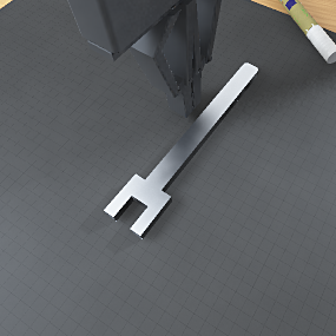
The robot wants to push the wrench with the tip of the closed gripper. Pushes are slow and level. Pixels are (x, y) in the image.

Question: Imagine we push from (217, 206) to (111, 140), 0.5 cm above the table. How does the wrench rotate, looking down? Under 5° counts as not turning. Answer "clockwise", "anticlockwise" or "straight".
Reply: clockwise
